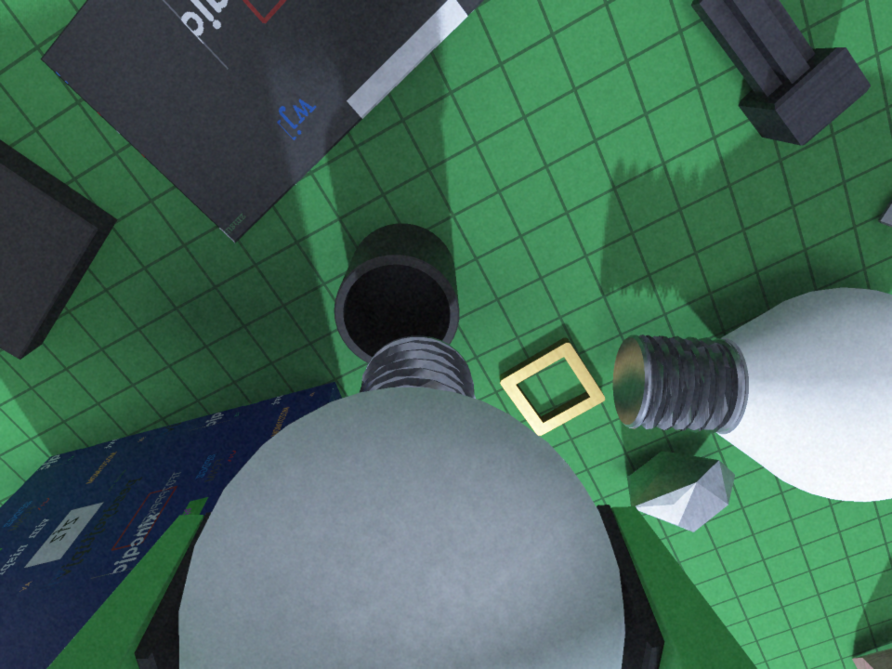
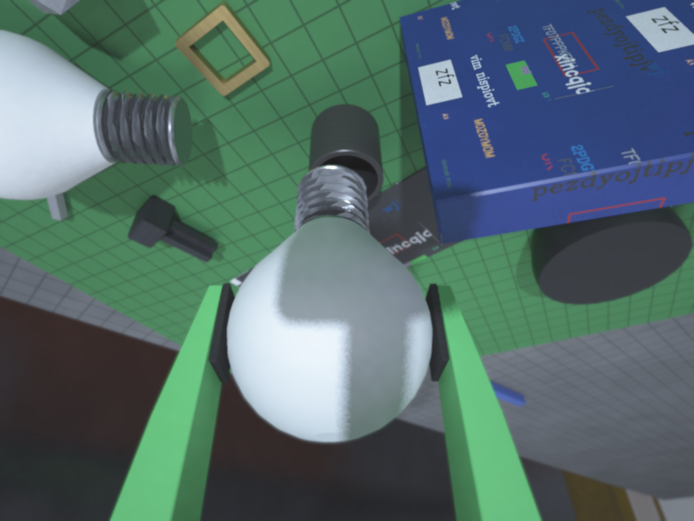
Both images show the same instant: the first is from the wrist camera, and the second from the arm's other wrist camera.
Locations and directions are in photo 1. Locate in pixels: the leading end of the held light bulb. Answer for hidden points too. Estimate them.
(418, 383)
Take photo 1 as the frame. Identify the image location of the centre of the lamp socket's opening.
(396, 315)
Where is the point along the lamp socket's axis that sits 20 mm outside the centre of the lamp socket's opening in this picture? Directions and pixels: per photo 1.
(391, 351)
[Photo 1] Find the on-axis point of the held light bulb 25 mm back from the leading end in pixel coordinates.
(414, 447)
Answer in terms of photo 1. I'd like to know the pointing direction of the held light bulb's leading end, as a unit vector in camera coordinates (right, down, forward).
[-0.02, -0.42, 0.91]
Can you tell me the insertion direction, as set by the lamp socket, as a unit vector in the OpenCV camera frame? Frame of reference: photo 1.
[-0.02, -0.42, 0.91]
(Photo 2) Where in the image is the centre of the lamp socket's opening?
(345, 181)
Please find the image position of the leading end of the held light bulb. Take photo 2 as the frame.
(332, 190)
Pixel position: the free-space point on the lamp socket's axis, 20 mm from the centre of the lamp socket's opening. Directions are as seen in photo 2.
(346, 216)
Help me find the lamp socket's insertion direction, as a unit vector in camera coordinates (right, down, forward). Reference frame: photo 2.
[-0.02, -0.80, 0.60]
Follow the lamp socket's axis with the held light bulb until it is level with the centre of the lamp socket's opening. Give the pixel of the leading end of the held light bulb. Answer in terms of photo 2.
(332, 161)
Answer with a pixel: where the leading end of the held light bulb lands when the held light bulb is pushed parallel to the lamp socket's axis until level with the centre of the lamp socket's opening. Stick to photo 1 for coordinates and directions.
(419, 352)
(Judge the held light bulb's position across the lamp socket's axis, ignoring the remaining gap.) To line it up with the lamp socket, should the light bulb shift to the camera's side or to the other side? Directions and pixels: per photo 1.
the camera's side
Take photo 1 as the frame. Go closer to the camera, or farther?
Closer.
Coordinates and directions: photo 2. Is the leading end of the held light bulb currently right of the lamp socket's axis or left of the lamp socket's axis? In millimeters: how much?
5.3 mm left
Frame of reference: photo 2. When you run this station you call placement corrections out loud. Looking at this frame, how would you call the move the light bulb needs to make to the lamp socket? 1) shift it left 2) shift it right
2
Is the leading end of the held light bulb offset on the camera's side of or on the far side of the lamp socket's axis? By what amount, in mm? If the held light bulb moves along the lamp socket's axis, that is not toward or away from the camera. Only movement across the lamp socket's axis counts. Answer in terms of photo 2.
10.2 mm to the camera's side
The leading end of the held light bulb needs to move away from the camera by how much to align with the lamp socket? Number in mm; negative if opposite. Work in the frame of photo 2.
10.2
